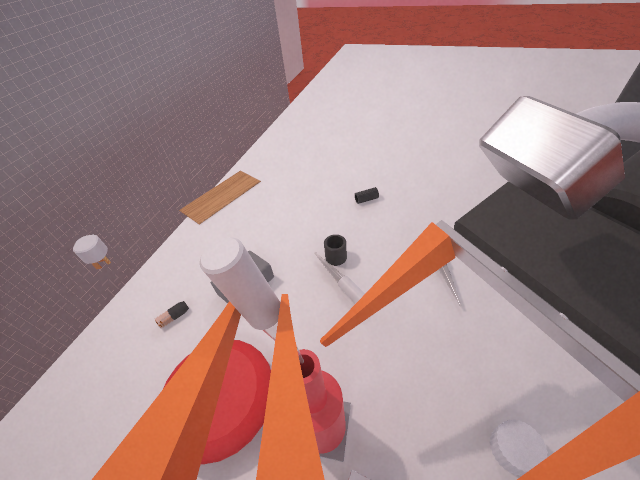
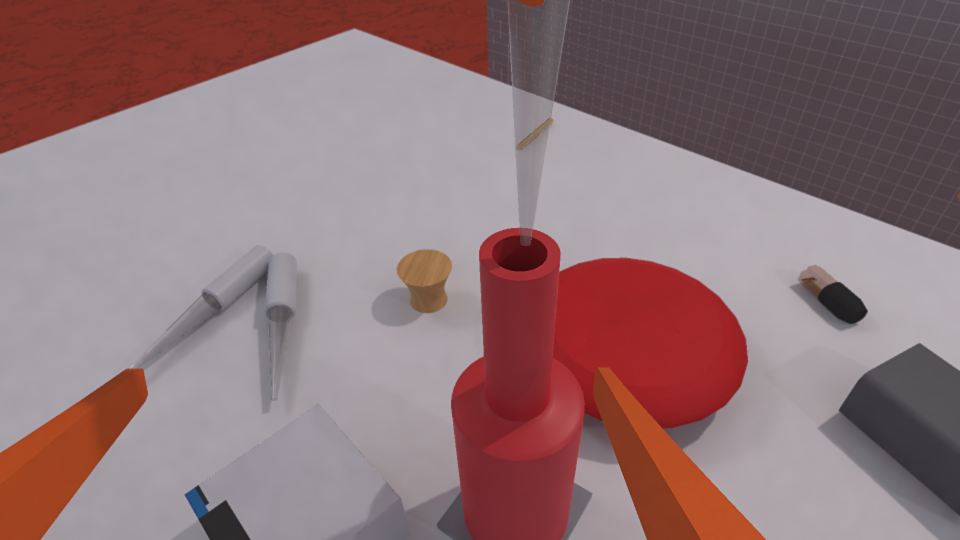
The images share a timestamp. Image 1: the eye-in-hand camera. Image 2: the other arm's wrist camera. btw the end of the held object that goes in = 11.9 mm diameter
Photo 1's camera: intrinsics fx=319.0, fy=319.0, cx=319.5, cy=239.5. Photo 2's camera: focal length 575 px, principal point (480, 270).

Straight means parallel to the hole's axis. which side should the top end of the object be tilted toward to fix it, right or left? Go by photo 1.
right

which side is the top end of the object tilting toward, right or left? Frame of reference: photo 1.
left

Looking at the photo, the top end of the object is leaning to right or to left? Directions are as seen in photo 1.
left

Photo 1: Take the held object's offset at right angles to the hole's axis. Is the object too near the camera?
No

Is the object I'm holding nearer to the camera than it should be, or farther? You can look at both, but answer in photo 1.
It's farther than it should be.

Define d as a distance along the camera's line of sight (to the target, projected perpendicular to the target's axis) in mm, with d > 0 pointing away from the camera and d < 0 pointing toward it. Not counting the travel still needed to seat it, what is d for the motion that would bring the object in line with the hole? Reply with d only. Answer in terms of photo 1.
-1
